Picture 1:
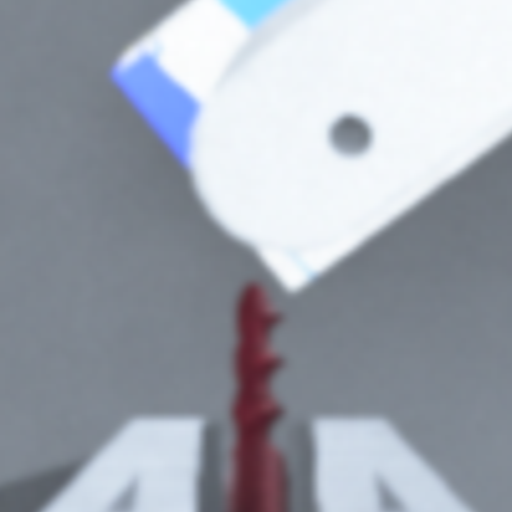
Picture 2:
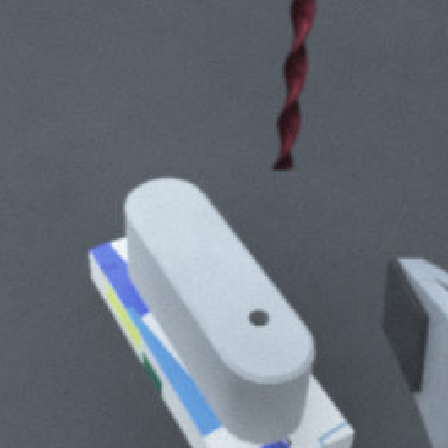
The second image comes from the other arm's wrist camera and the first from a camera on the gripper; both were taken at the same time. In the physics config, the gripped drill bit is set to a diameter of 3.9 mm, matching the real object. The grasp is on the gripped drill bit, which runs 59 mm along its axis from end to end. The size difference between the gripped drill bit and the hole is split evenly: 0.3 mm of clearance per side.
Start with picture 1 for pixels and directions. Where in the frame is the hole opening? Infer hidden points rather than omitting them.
(350, 136)
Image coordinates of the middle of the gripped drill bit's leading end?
(259, 302)
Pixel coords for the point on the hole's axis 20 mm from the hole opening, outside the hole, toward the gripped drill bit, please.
(330, 198)
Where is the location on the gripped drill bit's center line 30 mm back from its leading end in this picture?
(258, 451)
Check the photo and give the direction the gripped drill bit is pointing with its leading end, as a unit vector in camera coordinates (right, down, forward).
[0.00, -0.38, 0.93]
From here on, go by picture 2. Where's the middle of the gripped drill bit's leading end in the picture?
(282, 168)
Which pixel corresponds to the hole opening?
(259, 318)
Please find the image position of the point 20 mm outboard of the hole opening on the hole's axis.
(266, 249)
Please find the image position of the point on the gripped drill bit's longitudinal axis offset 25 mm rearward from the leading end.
(300, 29)
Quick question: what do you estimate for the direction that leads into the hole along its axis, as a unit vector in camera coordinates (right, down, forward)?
[0.00, 0.69, 0.72]
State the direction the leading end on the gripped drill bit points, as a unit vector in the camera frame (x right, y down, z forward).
[-0.04, 0.77, 0.64]
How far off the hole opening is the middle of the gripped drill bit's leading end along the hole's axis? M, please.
0.0430 m
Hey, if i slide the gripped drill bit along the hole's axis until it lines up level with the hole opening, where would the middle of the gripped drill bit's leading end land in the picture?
(264, 332)
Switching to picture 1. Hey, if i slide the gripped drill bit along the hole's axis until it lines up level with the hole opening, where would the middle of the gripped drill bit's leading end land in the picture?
(314, 152)
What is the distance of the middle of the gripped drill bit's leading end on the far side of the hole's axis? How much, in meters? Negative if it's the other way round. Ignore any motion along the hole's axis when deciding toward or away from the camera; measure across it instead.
0.0026
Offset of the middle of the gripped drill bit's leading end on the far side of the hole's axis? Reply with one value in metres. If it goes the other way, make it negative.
0.0026
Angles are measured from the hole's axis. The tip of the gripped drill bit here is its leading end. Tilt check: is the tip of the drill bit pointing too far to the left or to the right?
left
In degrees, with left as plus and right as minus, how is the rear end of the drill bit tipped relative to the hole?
-7°
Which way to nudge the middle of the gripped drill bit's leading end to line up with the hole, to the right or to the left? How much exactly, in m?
Right, 0.0027 m
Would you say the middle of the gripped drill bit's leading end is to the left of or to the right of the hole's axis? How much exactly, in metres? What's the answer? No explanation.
Left, 0.0027 m
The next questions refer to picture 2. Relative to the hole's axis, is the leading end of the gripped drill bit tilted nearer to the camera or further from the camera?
Nearer
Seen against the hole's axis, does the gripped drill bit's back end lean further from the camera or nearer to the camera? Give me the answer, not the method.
Further
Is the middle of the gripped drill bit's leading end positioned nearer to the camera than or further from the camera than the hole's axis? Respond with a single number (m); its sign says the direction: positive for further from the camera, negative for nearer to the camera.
-0.0035
